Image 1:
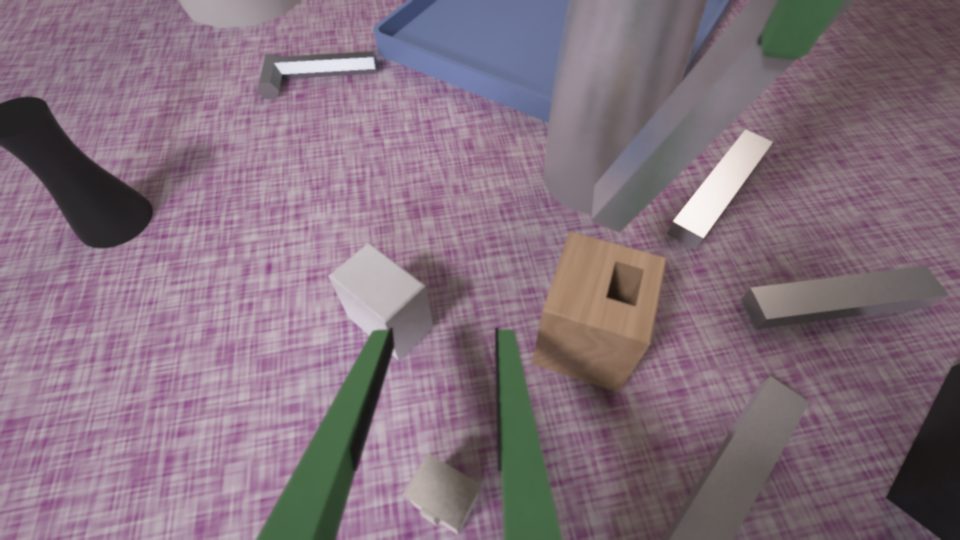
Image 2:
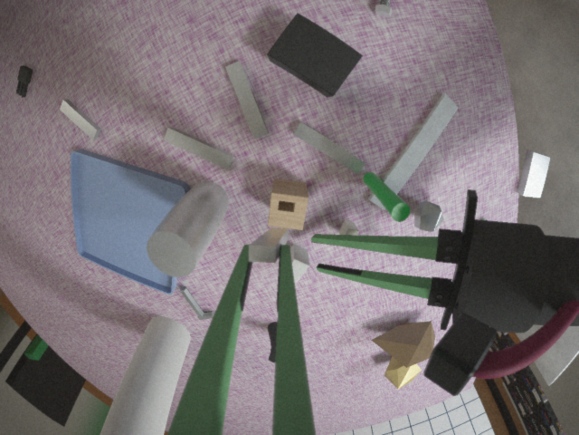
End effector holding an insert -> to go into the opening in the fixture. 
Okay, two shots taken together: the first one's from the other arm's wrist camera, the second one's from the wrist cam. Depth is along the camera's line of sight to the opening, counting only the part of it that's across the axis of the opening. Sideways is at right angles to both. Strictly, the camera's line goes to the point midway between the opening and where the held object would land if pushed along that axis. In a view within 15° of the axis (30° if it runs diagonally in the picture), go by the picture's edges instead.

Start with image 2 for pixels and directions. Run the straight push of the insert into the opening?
No. Swing the insert's rear end 6° right and 21° away from the camera, pivoting on its tip. Twist it 8° clockwise, as seen from its rear end. Move the insert 4.0 mm right and 10.4 mm toward the camera. Then guide it straight in.
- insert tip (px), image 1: [606, 208]
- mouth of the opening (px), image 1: [625, 283]
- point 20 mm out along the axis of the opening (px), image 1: [645, 238]
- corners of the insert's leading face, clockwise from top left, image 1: [594, 185], [620, 198], [619, 233], [591, 220]
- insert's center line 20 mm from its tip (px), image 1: [661, 149]
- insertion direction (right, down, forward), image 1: [-0.01, 0.54, 0.84]
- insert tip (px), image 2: [279, 233]
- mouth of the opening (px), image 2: [286, 206]
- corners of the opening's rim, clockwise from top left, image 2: [279, 200], [295, 202], [293, 212], [277, 210]
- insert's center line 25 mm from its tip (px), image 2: [274, 239]
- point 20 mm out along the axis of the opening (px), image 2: [286, 218]
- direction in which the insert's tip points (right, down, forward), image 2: [0.08, -0.08, 0.99]
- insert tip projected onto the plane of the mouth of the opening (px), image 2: [280, 218]
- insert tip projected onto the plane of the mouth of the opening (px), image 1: [589, 263]
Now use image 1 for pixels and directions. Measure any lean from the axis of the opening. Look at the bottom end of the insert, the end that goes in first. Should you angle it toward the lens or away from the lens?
away
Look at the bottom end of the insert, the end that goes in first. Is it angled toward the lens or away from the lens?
toward
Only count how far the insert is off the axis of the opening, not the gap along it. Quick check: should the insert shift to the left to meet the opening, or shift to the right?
It should shift to the right.
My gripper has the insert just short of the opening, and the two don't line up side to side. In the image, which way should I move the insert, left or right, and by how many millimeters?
Right, 10.9 mm
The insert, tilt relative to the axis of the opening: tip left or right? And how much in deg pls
left, 20°
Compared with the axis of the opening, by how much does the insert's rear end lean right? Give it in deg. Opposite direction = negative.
20
